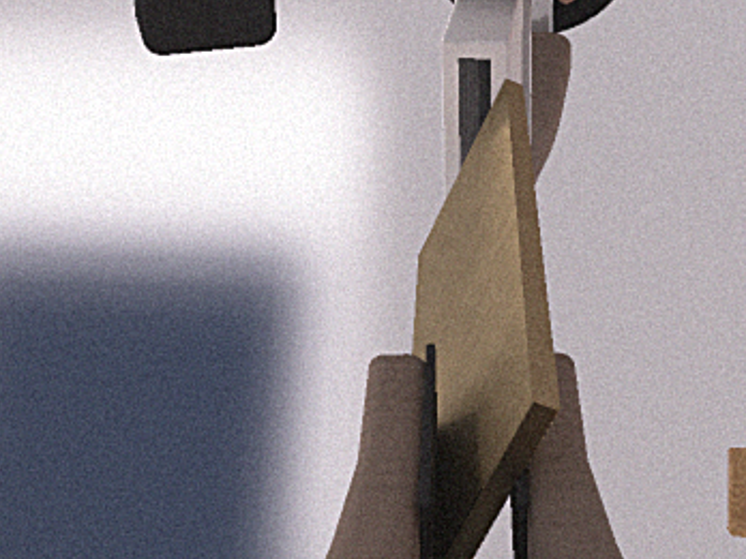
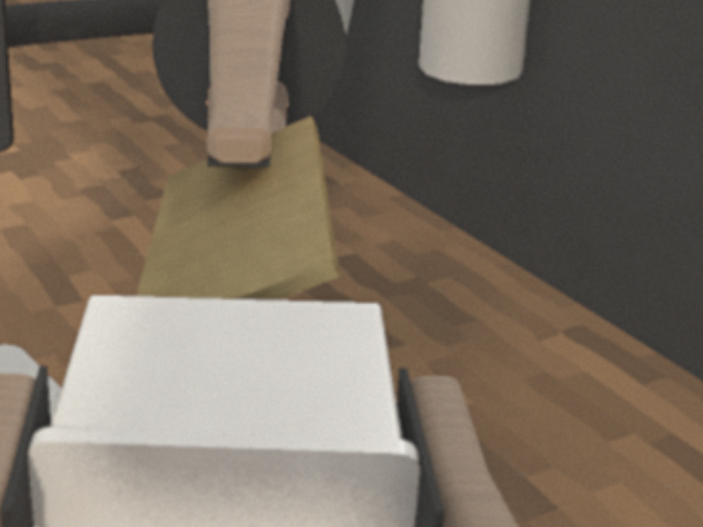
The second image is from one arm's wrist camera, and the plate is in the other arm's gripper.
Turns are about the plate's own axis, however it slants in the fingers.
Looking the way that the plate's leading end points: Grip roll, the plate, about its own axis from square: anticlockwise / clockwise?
clockwise

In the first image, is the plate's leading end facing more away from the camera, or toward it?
away

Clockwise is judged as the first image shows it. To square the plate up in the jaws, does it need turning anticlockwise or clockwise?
anticlockwise
